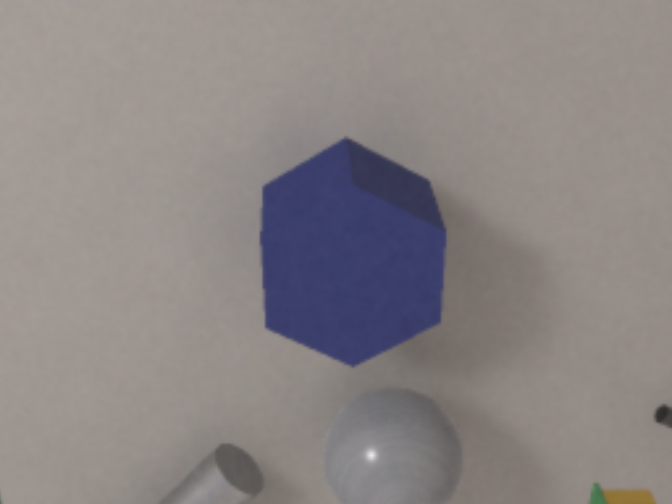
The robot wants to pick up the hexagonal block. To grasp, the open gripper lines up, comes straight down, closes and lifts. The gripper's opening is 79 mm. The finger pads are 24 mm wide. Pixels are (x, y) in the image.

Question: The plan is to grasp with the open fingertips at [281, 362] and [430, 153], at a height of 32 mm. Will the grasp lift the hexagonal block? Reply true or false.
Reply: true
